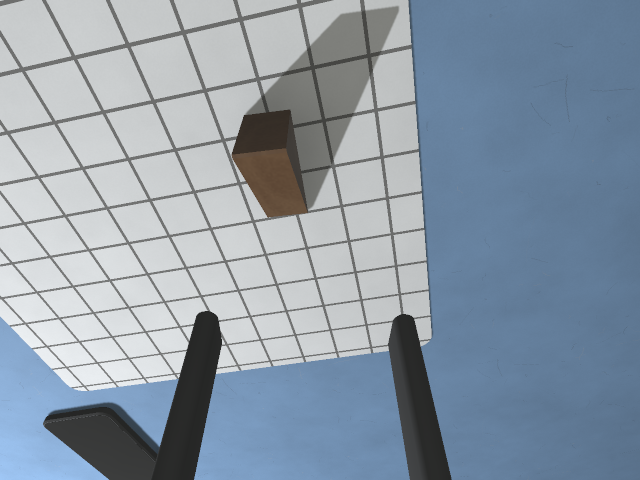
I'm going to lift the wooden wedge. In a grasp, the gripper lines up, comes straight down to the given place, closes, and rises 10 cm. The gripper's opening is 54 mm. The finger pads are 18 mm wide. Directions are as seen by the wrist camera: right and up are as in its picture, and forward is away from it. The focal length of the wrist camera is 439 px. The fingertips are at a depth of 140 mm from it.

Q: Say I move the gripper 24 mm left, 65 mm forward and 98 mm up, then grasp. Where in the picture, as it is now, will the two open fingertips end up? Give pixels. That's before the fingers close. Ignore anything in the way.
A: [201, 90] and [317, 93]

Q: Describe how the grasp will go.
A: A finger catches its edge, and pushes it aside.

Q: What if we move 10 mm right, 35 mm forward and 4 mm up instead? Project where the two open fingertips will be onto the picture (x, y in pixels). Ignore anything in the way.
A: [267, 299] and [401, 302]

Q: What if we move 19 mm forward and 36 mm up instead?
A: [233, 216] and [381, 220]

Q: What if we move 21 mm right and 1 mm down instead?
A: [286, 331] and [454, 333]

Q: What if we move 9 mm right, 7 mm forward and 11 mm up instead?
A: [251, 289] and [412, 292]

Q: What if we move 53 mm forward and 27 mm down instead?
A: [247, 365] and [370, 366]

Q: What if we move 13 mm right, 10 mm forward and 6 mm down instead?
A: [265, 338] and [422, 340]

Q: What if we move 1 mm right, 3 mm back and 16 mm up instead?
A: [222, 277] and [395, 280]

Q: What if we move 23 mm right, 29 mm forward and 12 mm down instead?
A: [297, 342] and [437, 344]
